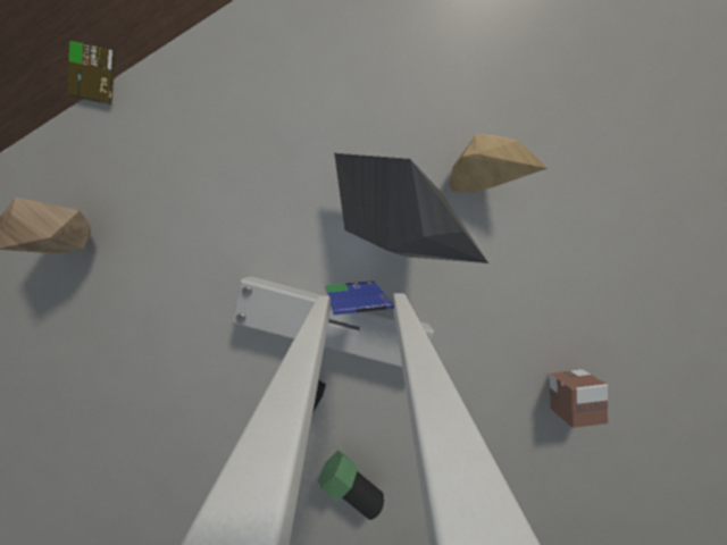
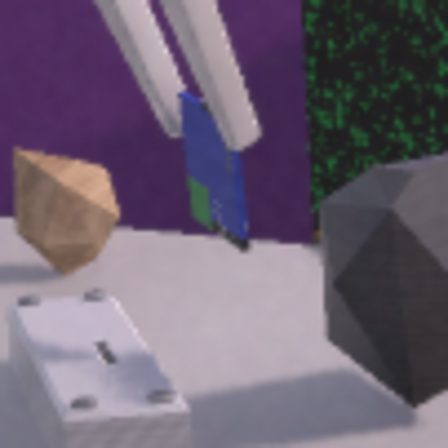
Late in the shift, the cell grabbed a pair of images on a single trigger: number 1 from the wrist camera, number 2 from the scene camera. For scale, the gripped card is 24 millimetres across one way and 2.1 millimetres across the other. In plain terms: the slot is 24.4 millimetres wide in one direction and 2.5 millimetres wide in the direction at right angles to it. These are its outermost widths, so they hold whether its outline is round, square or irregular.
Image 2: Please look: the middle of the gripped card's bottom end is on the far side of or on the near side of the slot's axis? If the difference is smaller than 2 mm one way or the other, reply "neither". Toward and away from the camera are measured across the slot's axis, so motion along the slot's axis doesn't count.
Far side
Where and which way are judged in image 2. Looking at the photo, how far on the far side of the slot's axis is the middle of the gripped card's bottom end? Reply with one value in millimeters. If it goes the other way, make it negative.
4.2
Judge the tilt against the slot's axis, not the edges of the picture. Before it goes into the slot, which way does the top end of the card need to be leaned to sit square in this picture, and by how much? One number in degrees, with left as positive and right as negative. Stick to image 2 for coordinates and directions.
-4°
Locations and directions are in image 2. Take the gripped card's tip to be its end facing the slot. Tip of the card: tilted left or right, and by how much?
Right by 4°
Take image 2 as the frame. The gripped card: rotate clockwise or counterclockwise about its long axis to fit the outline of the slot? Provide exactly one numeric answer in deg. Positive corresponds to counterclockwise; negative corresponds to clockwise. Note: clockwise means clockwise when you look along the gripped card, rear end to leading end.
-18
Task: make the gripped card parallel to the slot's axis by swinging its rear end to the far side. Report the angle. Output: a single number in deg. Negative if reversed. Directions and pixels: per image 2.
15
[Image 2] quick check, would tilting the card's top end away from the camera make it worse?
no
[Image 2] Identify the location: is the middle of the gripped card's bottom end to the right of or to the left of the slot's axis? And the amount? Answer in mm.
Right, 28.3 mm
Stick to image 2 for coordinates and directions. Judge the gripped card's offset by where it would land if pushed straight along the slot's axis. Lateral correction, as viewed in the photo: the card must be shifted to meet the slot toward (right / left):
Left
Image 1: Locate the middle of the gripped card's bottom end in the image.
(349, 284)
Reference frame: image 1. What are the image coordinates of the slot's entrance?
(339, 324)
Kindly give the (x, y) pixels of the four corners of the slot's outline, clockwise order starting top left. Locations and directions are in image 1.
(320, 317), (359, 327), (358, 331), (319, 320)
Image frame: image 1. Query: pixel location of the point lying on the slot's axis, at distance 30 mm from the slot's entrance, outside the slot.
(334, 341)
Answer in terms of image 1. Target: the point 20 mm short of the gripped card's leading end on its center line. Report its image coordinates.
(358, 298)
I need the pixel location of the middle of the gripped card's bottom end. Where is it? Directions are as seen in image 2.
(221, 233)
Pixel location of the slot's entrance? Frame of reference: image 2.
(105, 351)
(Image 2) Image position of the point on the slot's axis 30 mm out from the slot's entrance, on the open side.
(98, 224)
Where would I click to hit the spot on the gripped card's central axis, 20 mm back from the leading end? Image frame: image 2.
(212, 155)
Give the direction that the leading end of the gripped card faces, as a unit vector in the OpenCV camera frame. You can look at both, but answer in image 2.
[0.15, 0.91, 0.38]
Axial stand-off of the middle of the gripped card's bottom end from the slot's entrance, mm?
25.6 mm
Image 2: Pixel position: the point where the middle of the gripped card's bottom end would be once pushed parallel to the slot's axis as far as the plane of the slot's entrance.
(227, 341)
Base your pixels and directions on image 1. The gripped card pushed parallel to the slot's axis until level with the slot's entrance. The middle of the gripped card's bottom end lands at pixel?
(351, 278)
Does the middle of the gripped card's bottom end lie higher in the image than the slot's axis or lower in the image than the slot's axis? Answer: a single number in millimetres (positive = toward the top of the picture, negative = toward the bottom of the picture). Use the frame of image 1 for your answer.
27.7
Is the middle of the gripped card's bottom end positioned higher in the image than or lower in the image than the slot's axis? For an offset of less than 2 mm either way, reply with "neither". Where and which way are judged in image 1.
Higher
